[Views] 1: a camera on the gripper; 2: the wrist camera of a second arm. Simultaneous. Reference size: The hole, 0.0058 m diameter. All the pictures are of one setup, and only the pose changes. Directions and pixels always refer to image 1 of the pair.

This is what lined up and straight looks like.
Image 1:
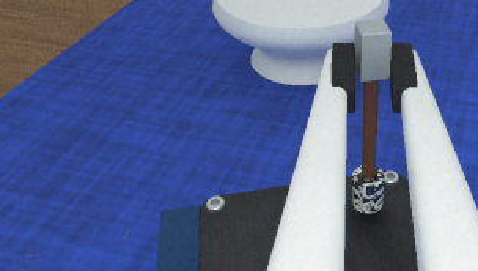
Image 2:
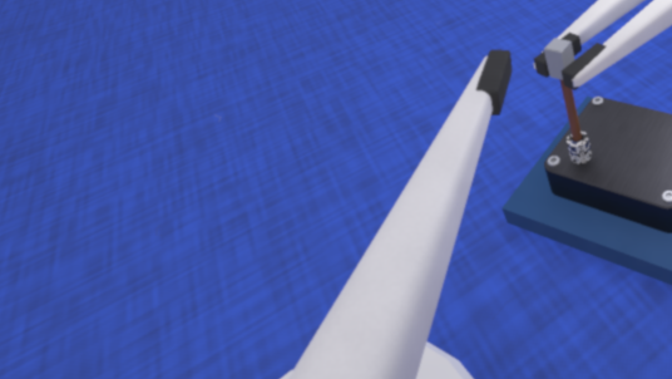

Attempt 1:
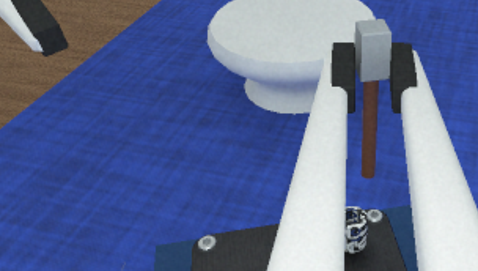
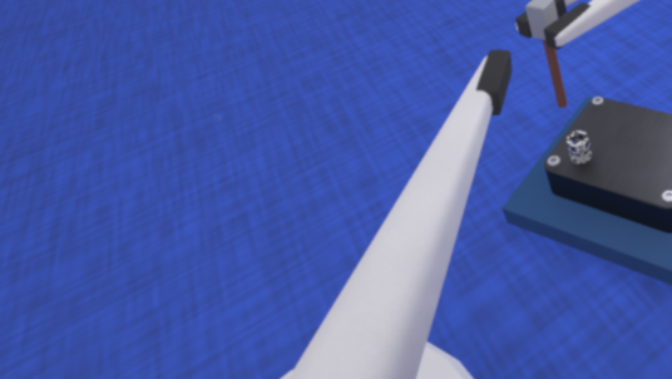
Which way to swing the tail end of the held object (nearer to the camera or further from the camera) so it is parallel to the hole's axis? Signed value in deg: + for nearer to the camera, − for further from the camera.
-0.1

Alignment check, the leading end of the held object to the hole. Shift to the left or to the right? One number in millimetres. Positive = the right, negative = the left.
-5.1

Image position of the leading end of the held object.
[368, 174]

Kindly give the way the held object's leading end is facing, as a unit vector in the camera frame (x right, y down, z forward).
[-0.02, 0.84, 0.54]

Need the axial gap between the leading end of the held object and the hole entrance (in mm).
19.4 mm

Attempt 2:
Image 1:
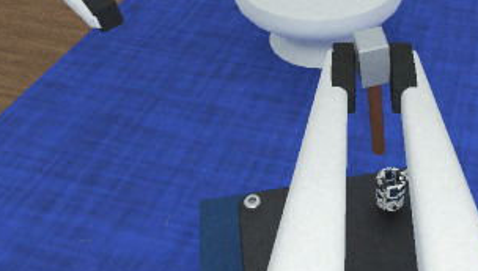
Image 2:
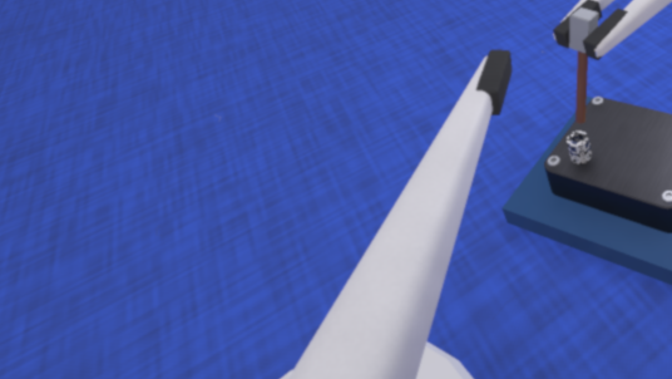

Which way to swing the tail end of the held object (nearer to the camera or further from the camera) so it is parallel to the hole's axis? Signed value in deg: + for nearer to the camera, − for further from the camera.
-10.1

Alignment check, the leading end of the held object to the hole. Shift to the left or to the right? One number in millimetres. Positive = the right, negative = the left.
5.0

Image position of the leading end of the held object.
[379, 150]

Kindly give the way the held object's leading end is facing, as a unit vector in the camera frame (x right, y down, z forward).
[0.06, 0.66, 0.75]

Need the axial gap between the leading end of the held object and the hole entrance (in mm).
14.3 mm

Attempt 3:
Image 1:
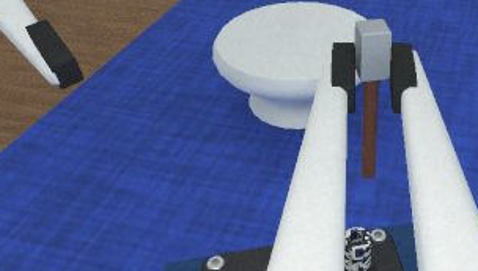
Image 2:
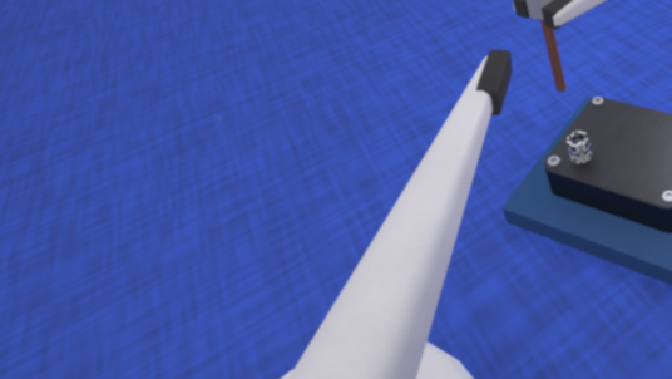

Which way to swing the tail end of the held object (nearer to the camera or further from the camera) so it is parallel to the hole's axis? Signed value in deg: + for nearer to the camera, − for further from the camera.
0.0

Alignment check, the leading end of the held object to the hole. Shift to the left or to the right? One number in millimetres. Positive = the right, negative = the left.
-3.3

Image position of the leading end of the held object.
[368, 174]

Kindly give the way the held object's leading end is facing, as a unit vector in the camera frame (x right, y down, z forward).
[-0.02, 0.84, 0.54]

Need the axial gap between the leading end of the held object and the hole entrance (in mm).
29.9 mm
